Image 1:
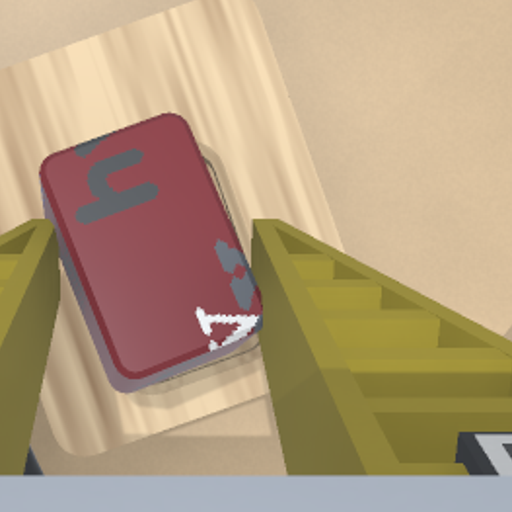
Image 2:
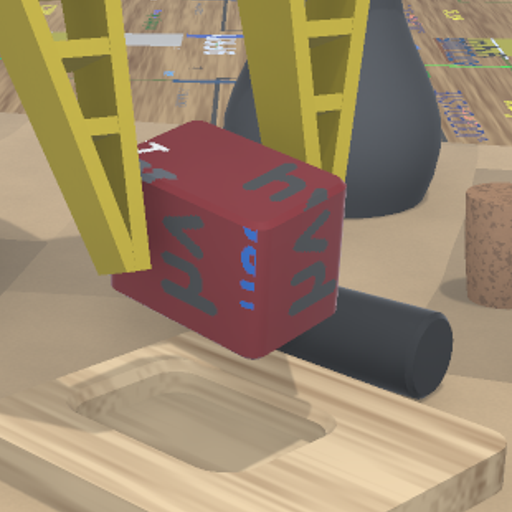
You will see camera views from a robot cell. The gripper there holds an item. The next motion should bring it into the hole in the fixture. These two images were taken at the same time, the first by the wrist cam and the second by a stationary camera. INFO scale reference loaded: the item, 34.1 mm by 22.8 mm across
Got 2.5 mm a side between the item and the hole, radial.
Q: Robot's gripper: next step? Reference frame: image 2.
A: Tilt the item's upper end 12 degrees away from the camera, pivoting on its leading end. Twist it 2 degrees clockwise, as seen from its upper end. Move the item 3.5 mm left and 3.9 mm toward the camera. Then slide it straight in.

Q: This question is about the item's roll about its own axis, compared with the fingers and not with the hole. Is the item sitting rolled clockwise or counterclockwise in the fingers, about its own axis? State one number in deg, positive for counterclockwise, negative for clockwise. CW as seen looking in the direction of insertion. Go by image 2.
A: 22
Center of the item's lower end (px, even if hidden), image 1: (141, 276)
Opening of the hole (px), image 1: (169, 267)
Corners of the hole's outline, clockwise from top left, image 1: (62, 192), (205, 141), (277, 342), (134, 394)
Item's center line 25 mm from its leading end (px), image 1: (153, 240)
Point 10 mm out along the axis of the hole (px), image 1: (170, 266)
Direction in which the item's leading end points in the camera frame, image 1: [-0.08, 0.19, 0.98]
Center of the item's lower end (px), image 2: (221, 300)
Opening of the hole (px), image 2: (199, 411)
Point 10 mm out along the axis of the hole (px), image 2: (200, 357)
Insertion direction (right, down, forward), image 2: [0.00, 0.94, 0.34]
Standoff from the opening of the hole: 18.9 mm
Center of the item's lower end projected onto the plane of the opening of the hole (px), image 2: (219, 402)
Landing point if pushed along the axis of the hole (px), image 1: (143, 277)

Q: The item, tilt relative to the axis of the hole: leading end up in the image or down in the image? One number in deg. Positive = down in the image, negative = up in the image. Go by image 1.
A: 11
